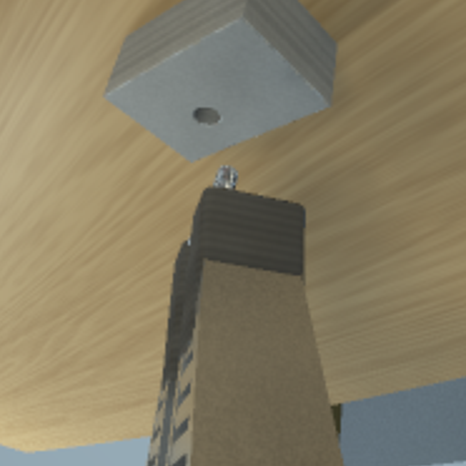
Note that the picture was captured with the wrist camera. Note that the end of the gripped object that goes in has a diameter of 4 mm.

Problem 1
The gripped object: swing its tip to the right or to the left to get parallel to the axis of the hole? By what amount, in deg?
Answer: Hard to tell from this view: somewhere between 15.0° left and 13.0° right. I'd look again from closer, or from another side.
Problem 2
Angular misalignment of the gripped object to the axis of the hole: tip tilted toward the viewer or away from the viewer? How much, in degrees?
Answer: Hard to tell from this view: somewhere between 12.0° toward and 24.0° away. A closer look or another angle would help.
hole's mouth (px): (206, 117)
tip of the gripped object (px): (227, 173)
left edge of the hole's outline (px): (193, 114)
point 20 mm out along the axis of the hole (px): (186, 204)
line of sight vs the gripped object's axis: 39.0°
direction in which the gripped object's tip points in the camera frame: [0.09, -0.70, 0.71]
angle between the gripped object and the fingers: 17.6°
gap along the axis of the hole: 11.6 mm
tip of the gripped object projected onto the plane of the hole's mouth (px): (237, 124)
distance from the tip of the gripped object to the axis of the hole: 6.1 mm
